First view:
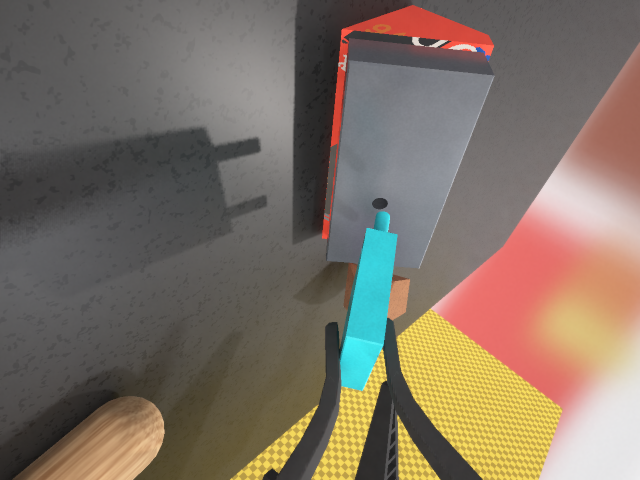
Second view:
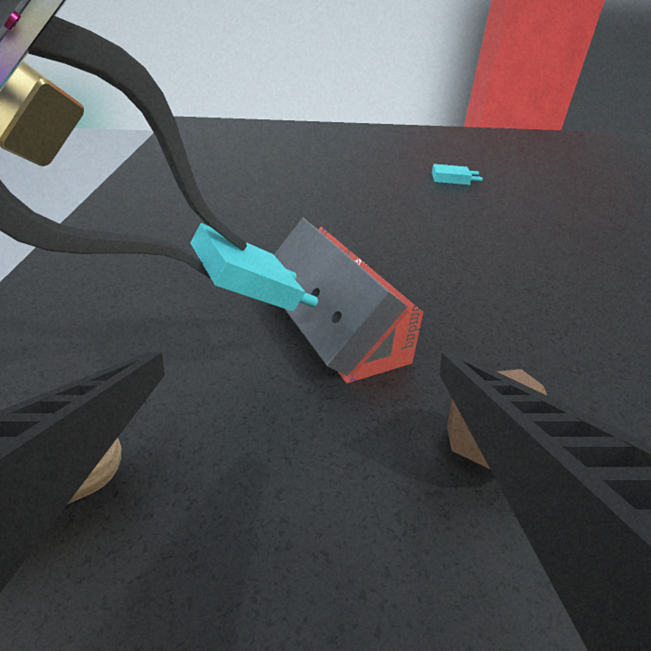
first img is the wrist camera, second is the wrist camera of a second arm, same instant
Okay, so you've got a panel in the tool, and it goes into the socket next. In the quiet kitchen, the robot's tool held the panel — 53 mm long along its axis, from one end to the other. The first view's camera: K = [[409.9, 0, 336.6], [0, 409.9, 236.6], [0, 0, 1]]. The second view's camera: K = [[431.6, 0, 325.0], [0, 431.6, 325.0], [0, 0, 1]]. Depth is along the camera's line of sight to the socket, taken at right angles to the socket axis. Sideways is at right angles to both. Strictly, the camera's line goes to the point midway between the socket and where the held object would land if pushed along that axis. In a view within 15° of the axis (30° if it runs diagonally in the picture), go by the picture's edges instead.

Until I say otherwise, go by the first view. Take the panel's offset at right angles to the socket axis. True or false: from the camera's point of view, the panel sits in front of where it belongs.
True
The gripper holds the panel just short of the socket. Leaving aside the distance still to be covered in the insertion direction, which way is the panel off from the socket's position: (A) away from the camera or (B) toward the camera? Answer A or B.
B
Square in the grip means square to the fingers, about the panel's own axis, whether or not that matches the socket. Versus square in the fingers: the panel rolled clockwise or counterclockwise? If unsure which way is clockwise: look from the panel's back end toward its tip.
Clockwise
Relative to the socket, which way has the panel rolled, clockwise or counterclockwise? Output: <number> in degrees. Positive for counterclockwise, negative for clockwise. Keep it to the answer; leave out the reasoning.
-1.1
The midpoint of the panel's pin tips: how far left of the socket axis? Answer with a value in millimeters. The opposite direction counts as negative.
-0.7
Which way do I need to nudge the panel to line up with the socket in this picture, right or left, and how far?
Left, 0.7 mm
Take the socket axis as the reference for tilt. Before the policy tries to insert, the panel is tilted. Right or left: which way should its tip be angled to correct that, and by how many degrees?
Left, 9.2 degrees
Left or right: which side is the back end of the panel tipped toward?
Left
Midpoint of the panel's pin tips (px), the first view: [377, 235]
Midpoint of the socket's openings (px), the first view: [375, 224]
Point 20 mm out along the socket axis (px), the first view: [376, 262]
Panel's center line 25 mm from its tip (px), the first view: [368, 289]
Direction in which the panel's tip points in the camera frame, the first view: [0.19, -0.75, 0.63]
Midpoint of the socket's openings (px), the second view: [325, 304]
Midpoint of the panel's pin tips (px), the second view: [303, 289]
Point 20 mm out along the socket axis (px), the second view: [297, 287]
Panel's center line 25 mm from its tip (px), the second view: [262, 273]
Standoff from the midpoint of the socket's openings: 11.8 mm
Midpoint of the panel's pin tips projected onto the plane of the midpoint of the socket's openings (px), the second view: [319, 299]
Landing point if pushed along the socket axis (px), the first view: [376, 214]
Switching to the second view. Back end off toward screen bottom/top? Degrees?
Toward screen bottom, 9.2°
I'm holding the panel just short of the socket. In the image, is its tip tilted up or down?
Up
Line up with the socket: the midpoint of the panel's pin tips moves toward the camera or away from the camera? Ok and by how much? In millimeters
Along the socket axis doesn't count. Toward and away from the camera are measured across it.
6.0 mm toward
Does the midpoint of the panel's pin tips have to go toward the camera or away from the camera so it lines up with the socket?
Toward
